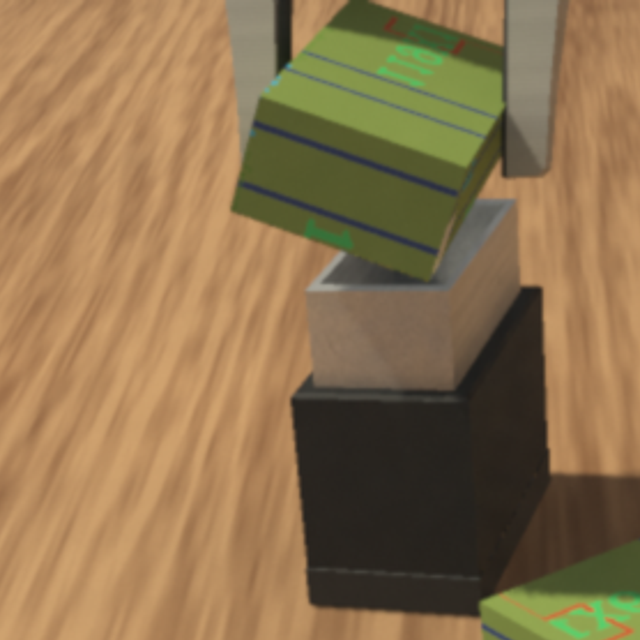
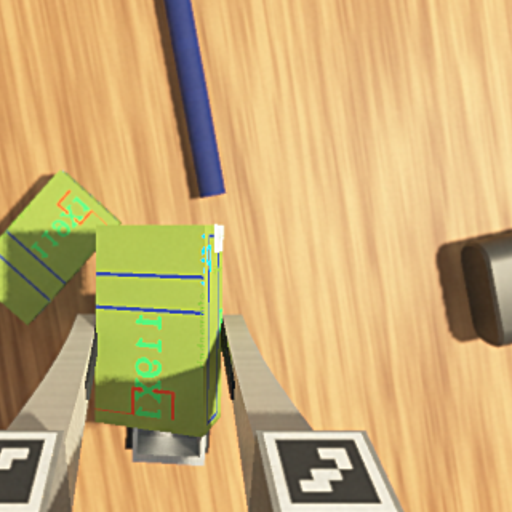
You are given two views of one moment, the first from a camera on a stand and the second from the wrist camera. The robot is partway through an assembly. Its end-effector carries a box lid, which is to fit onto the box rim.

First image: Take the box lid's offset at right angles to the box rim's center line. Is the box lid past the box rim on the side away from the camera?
No

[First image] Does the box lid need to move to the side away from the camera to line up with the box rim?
Yes

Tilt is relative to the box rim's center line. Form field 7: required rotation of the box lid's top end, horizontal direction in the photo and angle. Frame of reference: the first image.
Left, 20°

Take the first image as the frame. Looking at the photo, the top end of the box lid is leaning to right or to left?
right

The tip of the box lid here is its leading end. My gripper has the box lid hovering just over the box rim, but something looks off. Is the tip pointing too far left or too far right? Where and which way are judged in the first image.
Too far left.

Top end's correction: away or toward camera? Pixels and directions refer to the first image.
away

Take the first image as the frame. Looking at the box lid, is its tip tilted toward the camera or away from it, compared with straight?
away

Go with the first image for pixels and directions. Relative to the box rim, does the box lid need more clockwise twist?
Yes.

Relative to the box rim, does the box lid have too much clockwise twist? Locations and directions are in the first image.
No.

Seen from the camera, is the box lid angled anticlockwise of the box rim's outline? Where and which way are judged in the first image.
Yes

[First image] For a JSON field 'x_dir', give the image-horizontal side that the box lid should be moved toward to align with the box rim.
right
